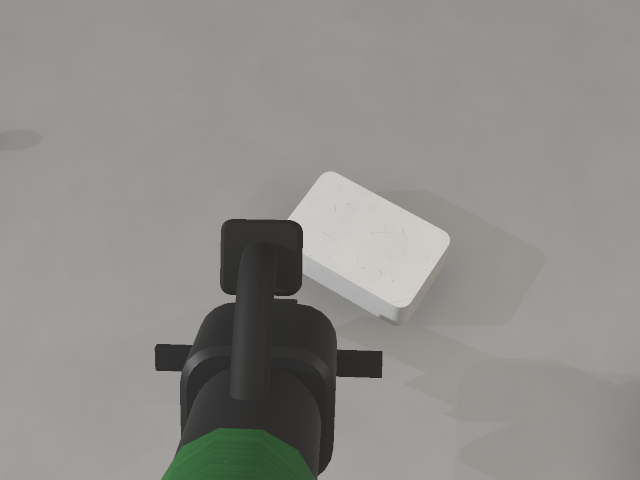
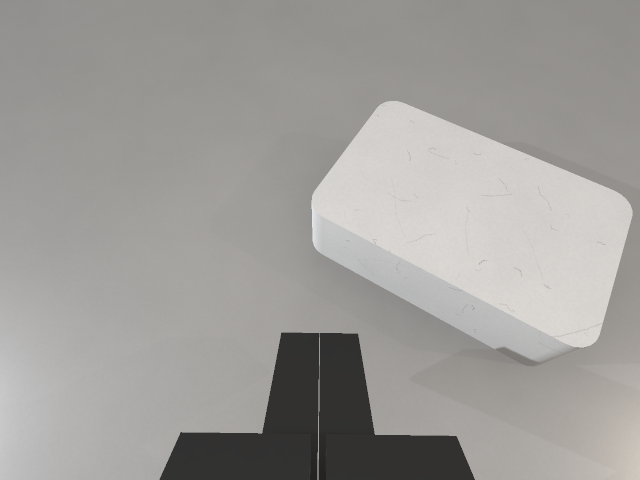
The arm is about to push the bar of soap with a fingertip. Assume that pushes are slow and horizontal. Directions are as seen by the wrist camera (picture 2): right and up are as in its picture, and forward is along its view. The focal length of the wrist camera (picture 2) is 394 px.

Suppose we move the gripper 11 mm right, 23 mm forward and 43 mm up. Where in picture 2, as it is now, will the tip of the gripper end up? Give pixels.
(356, 188)

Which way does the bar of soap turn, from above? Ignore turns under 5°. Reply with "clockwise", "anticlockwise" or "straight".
clockwise

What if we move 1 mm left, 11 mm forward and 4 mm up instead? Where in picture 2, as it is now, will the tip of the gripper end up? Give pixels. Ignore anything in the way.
(314, 326)

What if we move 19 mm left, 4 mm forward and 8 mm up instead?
(246, 313)

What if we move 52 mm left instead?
(102, 352)
